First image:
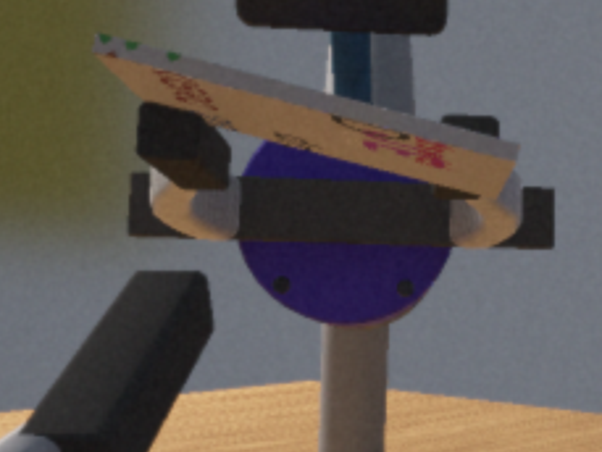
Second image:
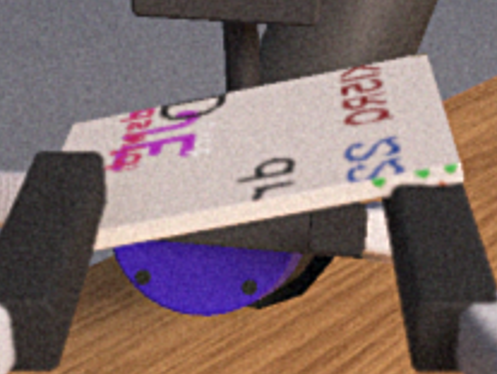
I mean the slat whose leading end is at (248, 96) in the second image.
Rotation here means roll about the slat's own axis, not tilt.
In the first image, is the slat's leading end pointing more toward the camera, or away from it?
toward

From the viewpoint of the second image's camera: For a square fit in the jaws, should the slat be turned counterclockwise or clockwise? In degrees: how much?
12.7 degrees clockwise
